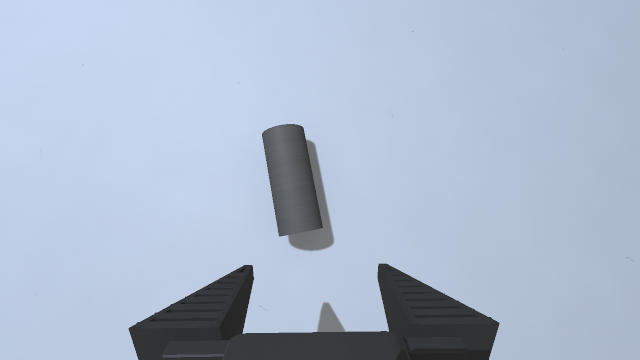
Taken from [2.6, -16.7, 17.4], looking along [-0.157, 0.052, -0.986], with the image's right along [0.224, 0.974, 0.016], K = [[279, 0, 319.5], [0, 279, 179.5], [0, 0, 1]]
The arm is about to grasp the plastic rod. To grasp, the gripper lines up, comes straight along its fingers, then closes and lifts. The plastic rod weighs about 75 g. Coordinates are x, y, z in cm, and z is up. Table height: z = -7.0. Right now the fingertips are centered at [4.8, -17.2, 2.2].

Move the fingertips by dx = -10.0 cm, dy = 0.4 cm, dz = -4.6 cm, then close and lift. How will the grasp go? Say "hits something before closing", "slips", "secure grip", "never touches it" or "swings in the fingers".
never touches it

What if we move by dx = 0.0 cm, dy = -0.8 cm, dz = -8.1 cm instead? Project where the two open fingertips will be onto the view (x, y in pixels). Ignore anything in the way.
[265, 258] and [346, 257]

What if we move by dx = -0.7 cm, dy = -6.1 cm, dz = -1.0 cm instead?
[145, 281] and [263, 280]

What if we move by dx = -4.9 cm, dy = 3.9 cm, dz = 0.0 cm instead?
[305, 165] and [421, 164]

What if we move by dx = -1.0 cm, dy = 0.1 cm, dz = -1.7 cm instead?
[258, 248] and [369, 247]
